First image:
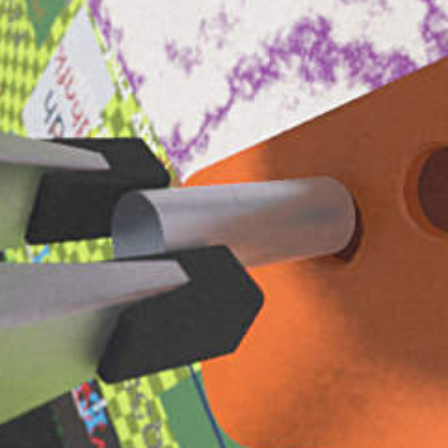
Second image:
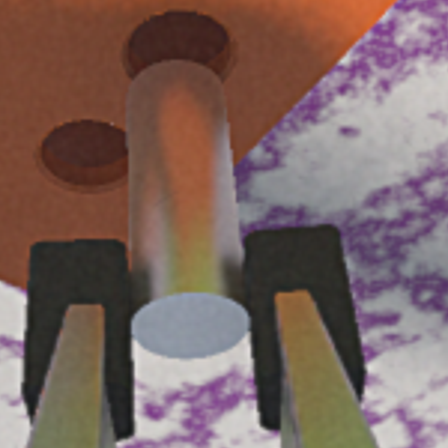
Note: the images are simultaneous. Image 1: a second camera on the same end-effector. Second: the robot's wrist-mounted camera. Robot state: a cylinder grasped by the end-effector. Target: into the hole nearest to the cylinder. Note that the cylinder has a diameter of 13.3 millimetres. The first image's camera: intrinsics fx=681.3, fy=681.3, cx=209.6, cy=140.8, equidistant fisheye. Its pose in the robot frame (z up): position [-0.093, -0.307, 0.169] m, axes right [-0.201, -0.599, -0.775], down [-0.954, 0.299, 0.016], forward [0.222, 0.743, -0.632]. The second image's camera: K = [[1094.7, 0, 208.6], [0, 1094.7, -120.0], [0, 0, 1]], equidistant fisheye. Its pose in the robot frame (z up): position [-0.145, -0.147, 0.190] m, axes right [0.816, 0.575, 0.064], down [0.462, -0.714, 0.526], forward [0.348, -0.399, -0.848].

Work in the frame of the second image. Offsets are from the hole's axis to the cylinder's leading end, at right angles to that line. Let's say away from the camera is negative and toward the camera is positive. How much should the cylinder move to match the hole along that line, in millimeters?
+3.8 mm
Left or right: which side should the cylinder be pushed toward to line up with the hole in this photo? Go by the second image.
right
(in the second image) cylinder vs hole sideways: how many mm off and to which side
0.9 mm, left
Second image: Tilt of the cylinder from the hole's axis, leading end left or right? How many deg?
0 degrees
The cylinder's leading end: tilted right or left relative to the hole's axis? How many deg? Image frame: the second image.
0 degrees
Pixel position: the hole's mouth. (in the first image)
[328, 226]
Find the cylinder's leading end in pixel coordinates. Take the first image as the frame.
[325, 215]
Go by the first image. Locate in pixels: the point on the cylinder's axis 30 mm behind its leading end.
[185, 233]
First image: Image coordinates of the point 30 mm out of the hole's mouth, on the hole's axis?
[196, 246]
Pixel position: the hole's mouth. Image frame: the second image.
[179, 55]
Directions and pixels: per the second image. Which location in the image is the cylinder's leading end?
[175, 96]
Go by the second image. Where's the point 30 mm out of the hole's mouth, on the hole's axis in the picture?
[191, 221]
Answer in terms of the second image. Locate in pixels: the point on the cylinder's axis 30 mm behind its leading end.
[186, 269]
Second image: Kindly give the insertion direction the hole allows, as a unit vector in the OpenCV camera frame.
[-0.06, -0.53, 0.85]
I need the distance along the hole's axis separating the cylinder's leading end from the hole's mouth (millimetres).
4.1 mm
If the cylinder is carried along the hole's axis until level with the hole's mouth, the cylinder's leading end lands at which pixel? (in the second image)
[174, 76]
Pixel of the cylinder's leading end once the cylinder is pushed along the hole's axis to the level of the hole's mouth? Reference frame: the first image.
[340, 213]
